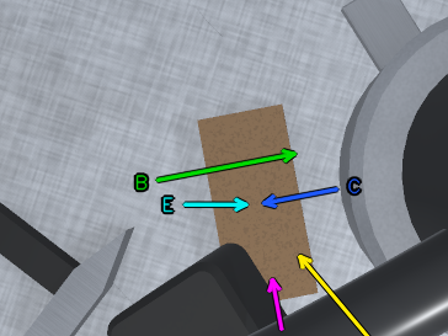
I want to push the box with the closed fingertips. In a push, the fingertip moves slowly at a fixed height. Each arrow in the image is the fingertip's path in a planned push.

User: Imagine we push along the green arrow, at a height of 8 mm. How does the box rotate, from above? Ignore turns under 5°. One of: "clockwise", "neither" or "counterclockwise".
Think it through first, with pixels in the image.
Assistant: The push goes from [158, 180] to [294, 154].
In the image, it goes mostly right.
The center of mass is at [258, 204].
The push's line passes above the center of mass.
Pushing right, above the center of mass, turns it clockwise.
Answer: clockwise
